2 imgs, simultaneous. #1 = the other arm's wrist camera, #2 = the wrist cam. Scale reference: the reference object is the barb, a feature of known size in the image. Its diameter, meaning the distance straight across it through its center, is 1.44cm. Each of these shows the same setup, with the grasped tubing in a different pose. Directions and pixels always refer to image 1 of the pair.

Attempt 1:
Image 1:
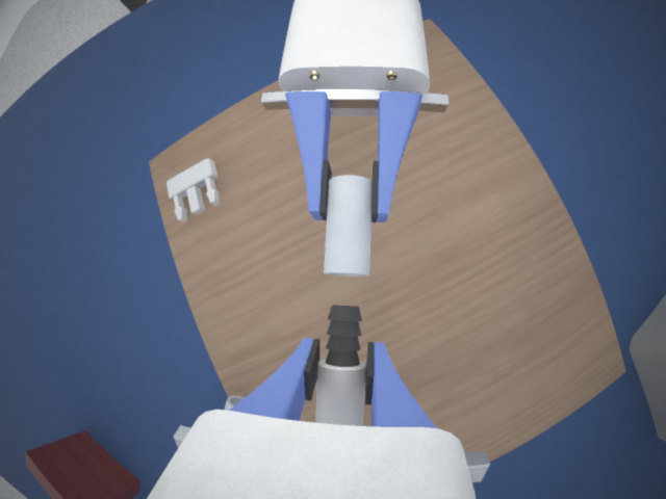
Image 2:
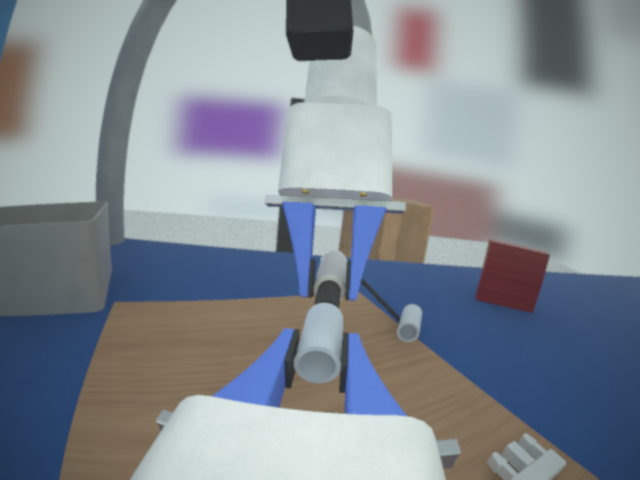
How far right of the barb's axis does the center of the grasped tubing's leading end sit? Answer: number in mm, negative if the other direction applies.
-0.1
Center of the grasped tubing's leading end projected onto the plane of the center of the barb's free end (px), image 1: (345, 306)
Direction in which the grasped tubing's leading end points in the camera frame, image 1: [-0.05, 0.99, -0.12]

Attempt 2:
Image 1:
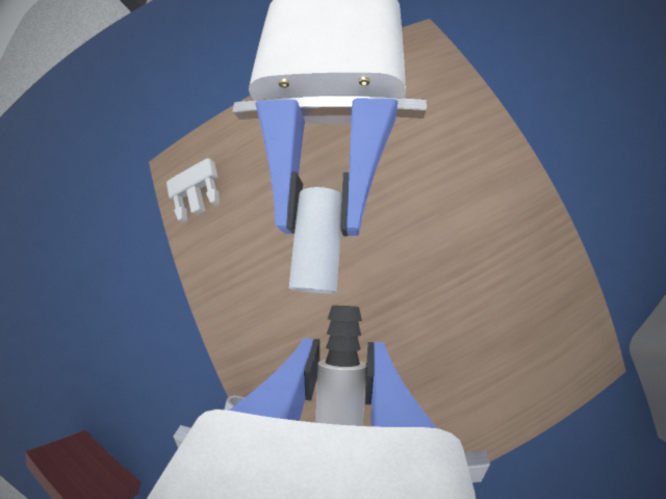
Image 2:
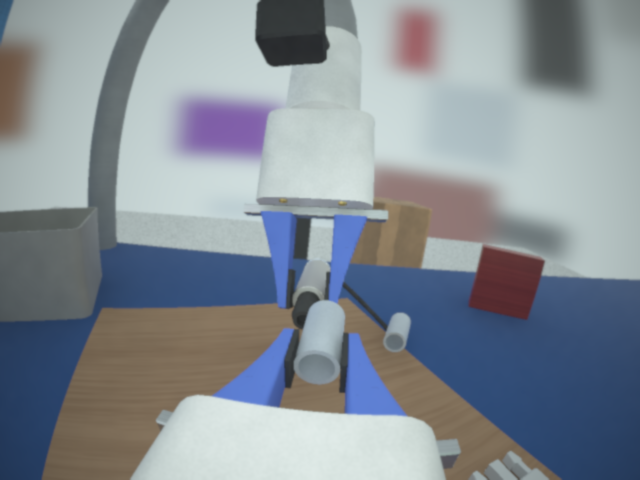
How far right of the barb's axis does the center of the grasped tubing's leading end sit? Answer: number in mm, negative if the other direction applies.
-13.3
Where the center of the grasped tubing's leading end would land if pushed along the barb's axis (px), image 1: (311, 305)
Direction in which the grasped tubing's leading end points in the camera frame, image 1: [-0.08, 0.98, -0.20]

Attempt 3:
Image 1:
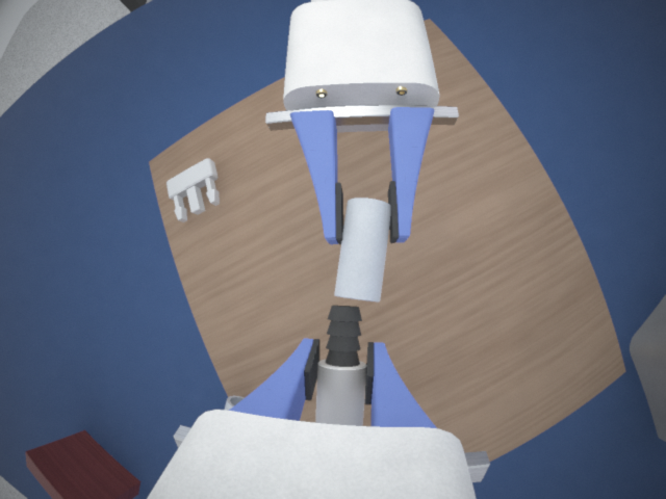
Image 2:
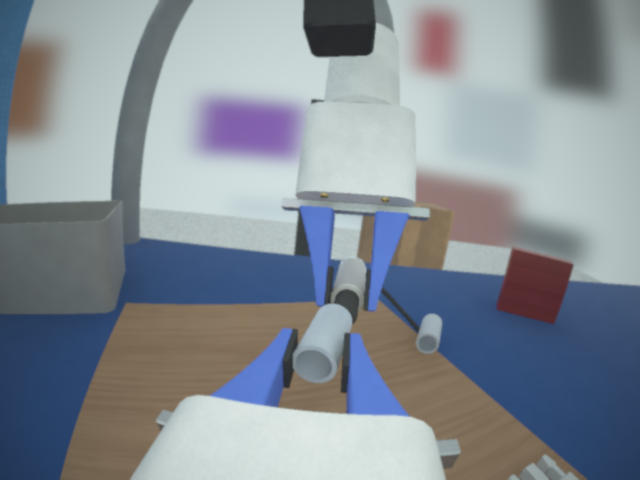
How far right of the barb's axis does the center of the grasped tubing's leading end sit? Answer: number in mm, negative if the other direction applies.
4.6
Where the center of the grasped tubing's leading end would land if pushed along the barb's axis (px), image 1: (356, 306)
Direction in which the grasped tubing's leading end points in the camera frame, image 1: [-0.14, 0.98, -0.11]

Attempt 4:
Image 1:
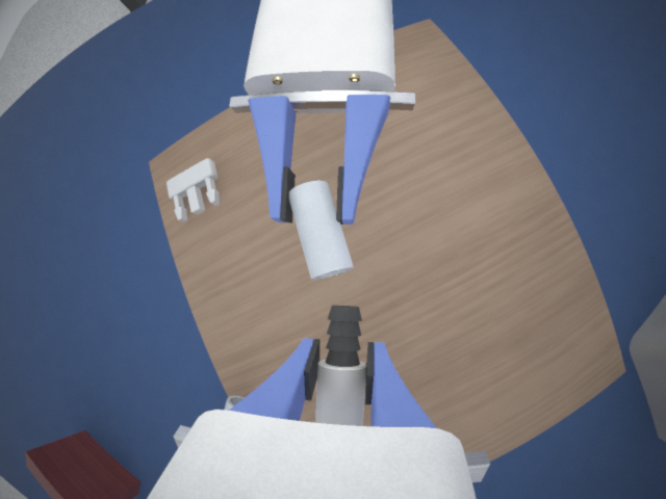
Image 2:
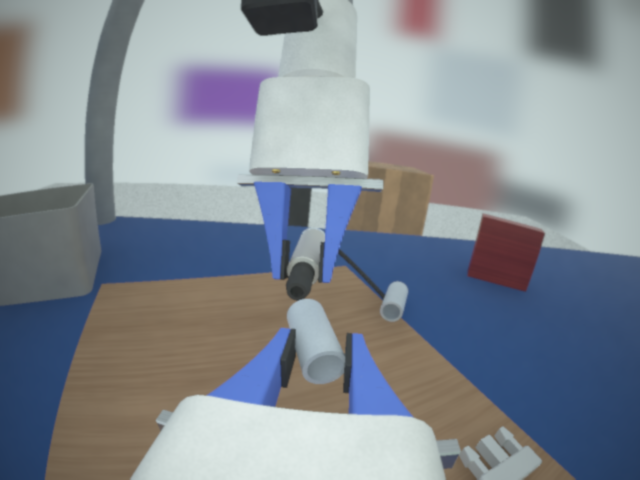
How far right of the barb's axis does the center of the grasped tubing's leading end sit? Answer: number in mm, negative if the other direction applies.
-5.9
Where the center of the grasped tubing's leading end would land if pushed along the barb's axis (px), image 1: (331, 304)
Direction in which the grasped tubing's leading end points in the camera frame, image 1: [0.28, 0.95, -0.15]

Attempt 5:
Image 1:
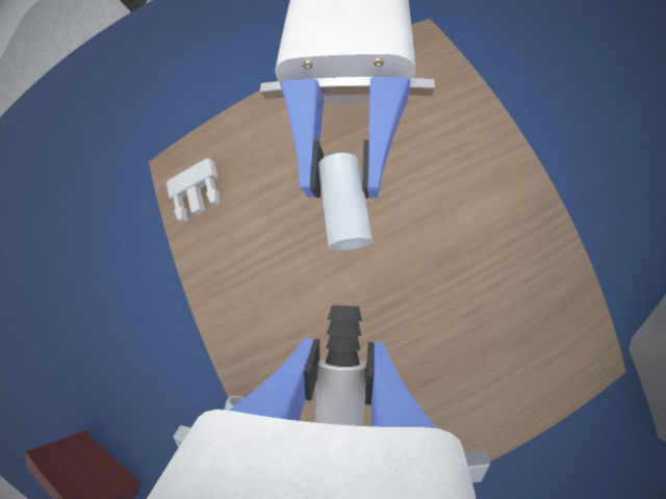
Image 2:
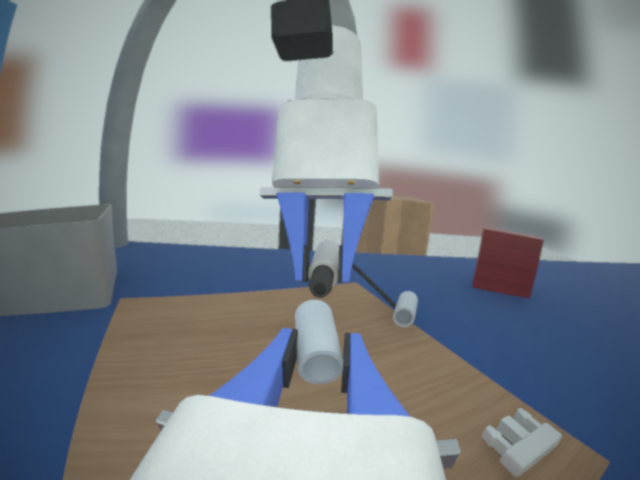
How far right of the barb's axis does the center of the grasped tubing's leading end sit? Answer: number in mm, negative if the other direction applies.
1.0
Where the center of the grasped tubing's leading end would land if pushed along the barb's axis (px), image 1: (347, 305)
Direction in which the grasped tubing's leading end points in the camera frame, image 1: [0.13, 0.97, -0.22]
